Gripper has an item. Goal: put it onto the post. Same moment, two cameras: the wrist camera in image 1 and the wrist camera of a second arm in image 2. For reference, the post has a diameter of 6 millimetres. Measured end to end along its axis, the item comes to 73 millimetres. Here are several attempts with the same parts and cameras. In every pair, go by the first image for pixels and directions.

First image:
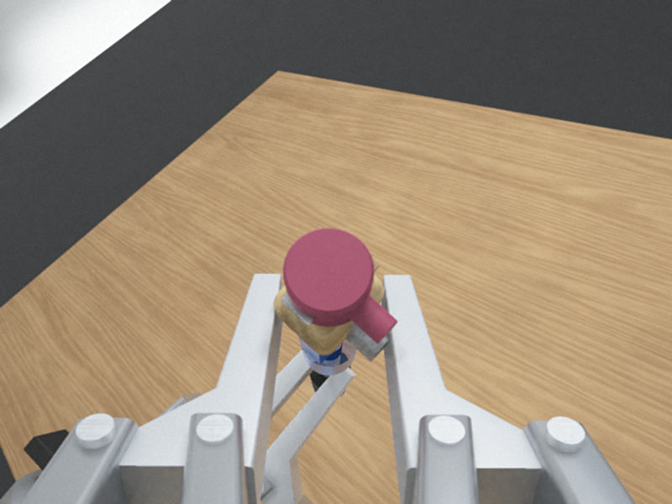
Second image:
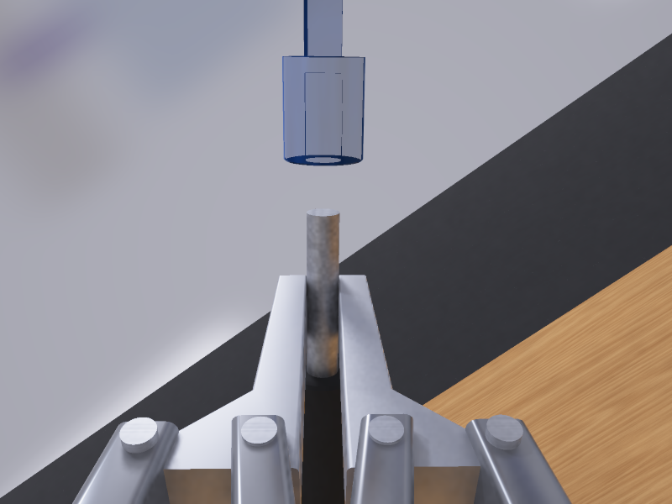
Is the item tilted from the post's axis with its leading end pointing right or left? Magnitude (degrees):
0.0°

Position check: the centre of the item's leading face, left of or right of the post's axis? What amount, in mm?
0.0 mm

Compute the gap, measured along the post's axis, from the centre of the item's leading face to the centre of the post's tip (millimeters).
9.4 mm

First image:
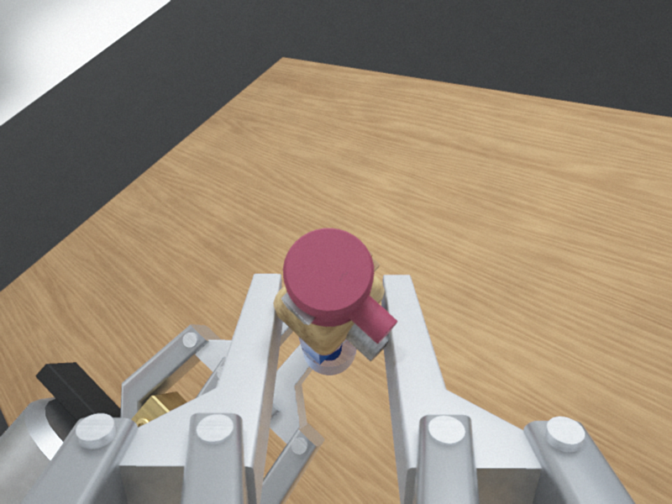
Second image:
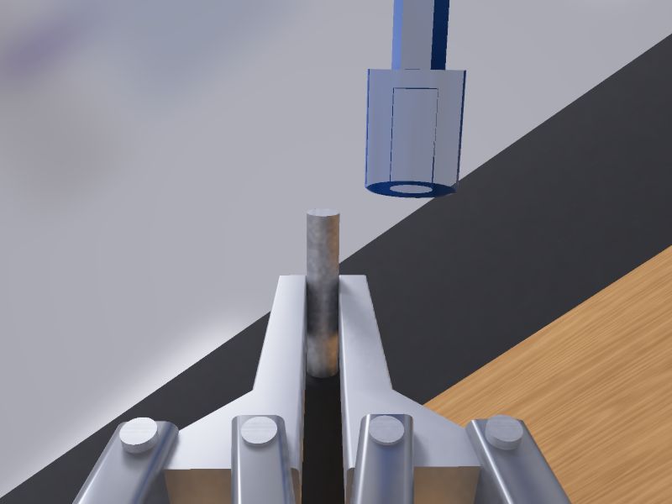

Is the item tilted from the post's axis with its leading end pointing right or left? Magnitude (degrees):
0.0°

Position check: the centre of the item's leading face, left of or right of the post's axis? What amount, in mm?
Left, 1.4 mm

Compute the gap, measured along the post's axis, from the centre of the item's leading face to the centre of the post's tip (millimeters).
7.6 mm

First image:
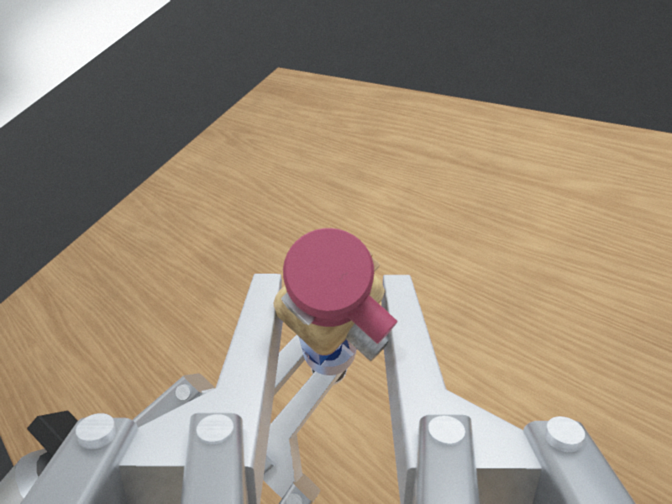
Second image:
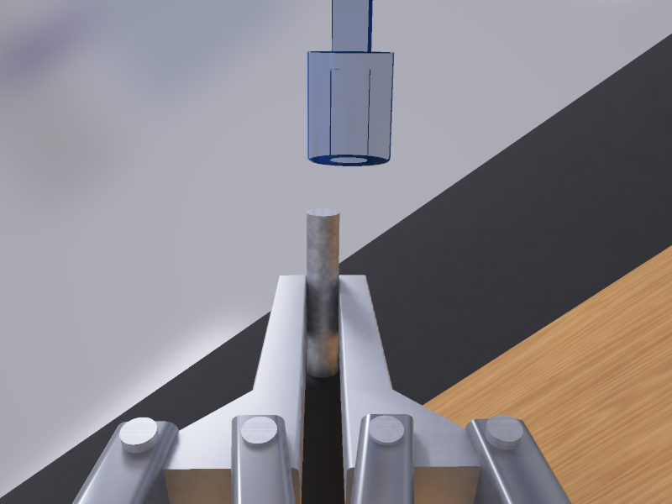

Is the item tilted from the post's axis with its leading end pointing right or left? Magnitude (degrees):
0.0°

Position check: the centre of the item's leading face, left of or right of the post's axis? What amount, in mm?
Right, 0.3 mm

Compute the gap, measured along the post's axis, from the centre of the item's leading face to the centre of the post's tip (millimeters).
10.1 mm

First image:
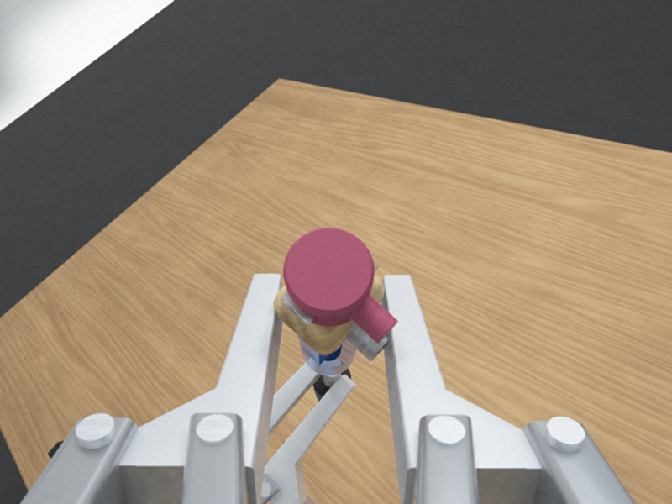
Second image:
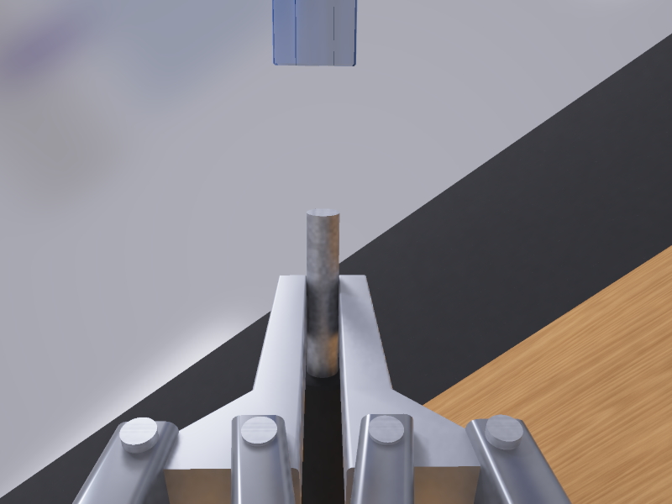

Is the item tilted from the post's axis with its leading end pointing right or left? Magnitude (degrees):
Left, 0.1°

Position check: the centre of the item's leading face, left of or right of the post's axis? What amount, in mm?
Left, 0.9 mm

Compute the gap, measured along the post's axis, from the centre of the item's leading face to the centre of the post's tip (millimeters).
25.2 mm

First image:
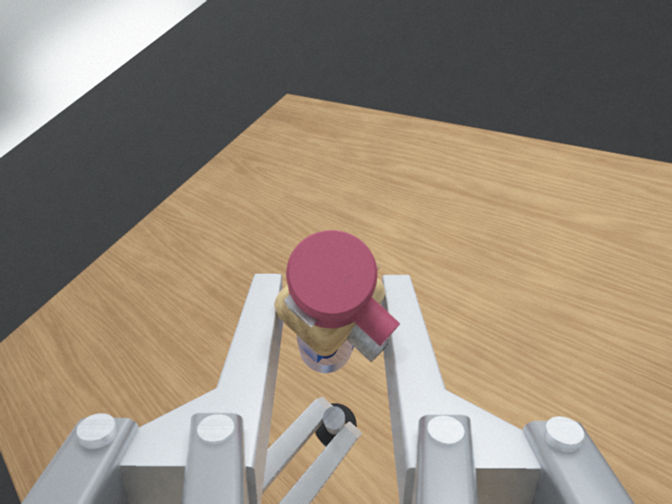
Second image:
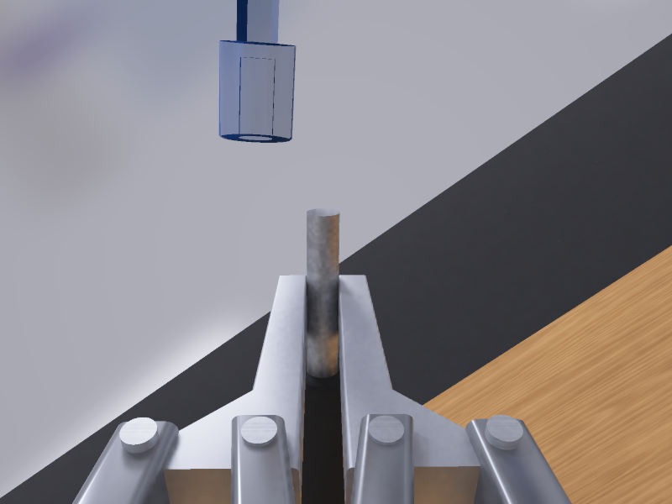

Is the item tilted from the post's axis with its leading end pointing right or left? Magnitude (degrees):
Left, 2.3°

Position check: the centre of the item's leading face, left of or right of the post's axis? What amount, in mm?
Left, 2.0 mm

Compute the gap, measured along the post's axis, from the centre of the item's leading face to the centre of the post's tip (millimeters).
11.8 mm
